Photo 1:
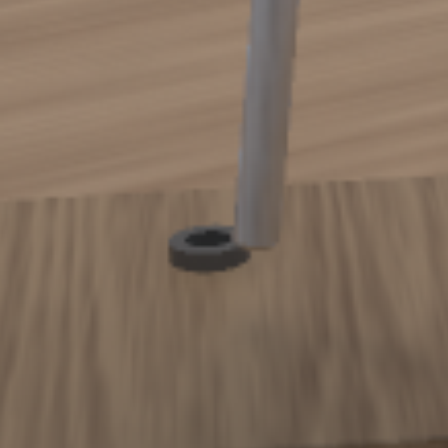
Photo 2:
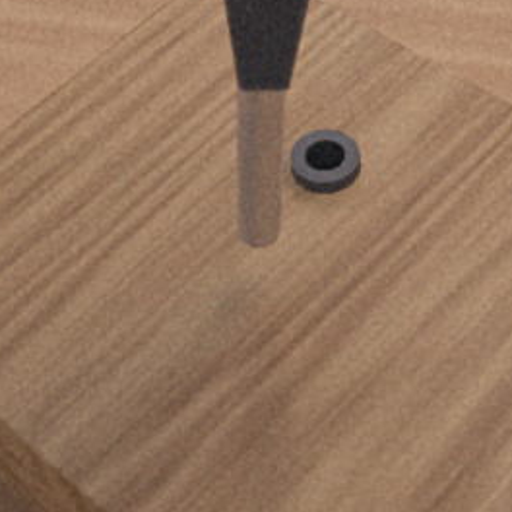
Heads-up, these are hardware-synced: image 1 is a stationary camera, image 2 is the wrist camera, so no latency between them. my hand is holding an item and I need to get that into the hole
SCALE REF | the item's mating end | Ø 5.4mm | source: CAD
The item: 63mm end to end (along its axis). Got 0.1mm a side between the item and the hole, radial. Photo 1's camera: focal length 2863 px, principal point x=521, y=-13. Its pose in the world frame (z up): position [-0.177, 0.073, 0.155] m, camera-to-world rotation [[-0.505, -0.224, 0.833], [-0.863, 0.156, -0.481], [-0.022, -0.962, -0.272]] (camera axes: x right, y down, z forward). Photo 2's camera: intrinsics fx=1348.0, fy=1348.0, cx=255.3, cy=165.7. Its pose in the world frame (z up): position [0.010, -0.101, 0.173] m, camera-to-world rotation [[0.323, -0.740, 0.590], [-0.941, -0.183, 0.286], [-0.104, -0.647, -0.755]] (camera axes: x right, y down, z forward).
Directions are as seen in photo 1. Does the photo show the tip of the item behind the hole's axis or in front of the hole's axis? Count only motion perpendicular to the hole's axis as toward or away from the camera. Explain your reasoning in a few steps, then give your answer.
Photo 1: leading end at x=255, y=245, hole at x=208, y=239
Photo 2: leading end at x=258, y=233, hole at x=325, y=155
Let g be the gap along the axis, d the offset away from photo 1's camera, and s the offset to the right in photo 1
s ≈ 5.5 mm
In photo 1 it looks -1.1 mm out along the axis: 0.94 g + 0.35 d = -1.1
In photo 2 it looks -9.3 mm across the axis (right is positive): 0.71 d + 0.71 s = -9.3
Solving: g = 5.8 mm, d = -18.6 mm
Answer: in front

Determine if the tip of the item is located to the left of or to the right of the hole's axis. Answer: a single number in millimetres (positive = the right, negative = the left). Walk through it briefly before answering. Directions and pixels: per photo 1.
Leading end at x=255, y=245, hole at x=208, y=239
Gap along the axis ≈ 5.8 mm
Pushed straight in, it lands at x=258, y=293
Its miss has a component of 46.4 px to the right
Scale that way ≈ 8.52 px/mm
Offset = 46.4 / 8.52 = 5.4 mm
Answer: 5.4

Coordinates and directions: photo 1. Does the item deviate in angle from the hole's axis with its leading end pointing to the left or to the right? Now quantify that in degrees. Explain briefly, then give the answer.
Leading end at x=255, y=245
20 mm back along its center line: x=269, y=77
If it were straight, that would be at x=247, y=79
The difference has a component of 21.9 px to the right
At about 8.9 px/mm, that's 21.9 / 8.9 = 2.5 mm
Its top leans asin(2.5 / 20) = 7° that way, so its leading end points to the left
Answer: left, 7°
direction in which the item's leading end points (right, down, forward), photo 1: [-0.10, 0.97, 0.23]
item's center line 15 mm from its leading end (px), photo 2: x=259, y=161
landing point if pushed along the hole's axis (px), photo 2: x=263, y=260

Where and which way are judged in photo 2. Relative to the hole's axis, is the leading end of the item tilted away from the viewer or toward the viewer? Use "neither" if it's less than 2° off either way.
away
